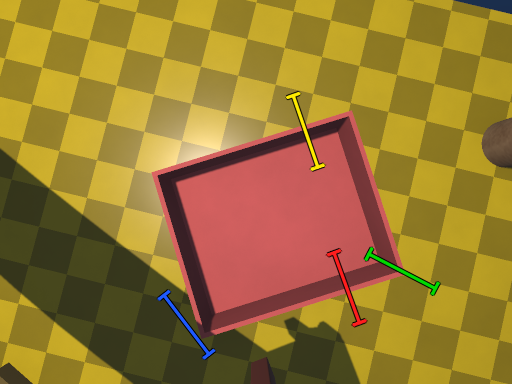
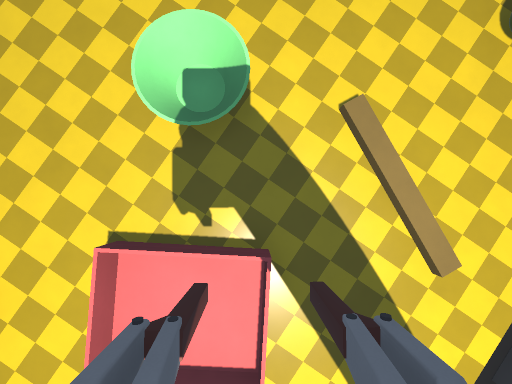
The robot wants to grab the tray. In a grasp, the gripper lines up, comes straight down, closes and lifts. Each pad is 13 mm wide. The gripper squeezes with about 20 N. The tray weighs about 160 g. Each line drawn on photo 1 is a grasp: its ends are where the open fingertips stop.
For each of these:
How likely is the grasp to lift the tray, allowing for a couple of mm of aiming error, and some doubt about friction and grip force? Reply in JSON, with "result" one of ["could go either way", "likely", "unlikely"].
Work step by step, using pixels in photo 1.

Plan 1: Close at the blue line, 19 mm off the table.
Open fingertips: (164, 295) and (208, 354)
Way in: clear.
Between the pads: nothing. They close 7 mm to the side of it.
Answer: {"result": "unlikely"}
